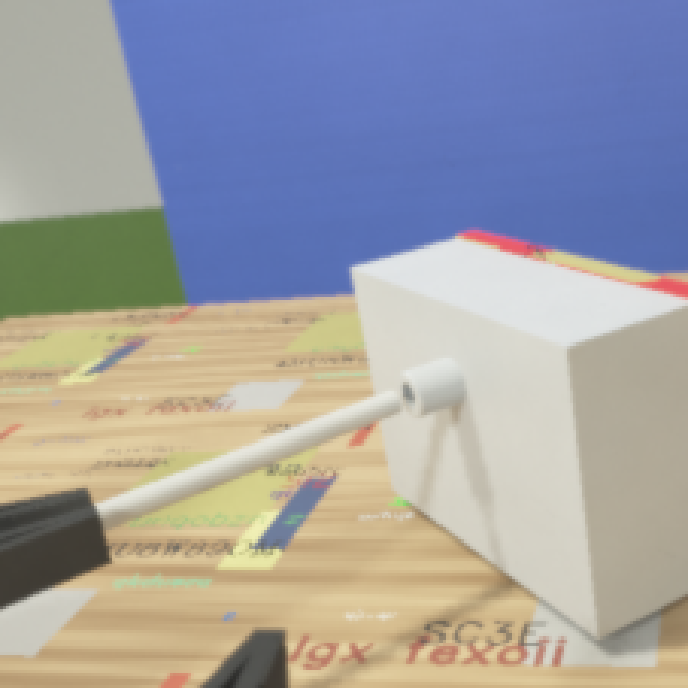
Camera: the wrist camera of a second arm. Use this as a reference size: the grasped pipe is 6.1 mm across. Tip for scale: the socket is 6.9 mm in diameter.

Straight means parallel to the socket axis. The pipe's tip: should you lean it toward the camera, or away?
toward

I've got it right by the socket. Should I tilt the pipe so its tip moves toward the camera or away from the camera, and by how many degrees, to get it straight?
Tip toward the camera, 5°

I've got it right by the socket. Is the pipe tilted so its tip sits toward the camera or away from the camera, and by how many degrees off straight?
Tip away from the camera, 5°

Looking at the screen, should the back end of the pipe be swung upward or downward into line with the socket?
upward

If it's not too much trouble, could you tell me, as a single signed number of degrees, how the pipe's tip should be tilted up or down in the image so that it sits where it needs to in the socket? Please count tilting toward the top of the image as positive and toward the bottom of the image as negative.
-3°
